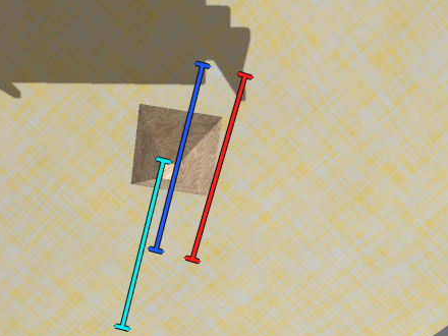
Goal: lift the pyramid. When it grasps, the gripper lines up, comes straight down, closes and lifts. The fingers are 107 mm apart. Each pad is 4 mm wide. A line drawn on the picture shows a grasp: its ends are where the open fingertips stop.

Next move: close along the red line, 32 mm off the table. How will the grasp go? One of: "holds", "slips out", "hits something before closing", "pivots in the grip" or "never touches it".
never touches it
